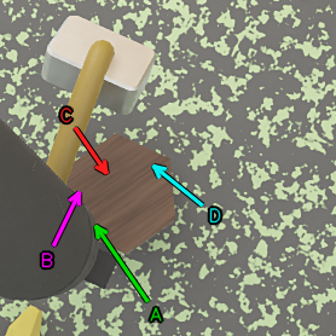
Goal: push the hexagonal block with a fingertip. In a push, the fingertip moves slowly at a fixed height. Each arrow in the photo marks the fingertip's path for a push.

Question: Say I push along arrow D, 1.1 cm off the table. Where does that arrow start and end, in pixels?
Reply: From (201, 204) to (154, 166)

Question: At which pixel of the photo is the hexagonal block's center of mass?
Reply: (121, 195)

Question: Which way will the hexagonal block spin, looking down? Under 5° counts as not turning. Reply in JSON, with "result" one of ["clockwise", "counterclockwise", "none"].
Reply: {"result": "counterclockwise"}
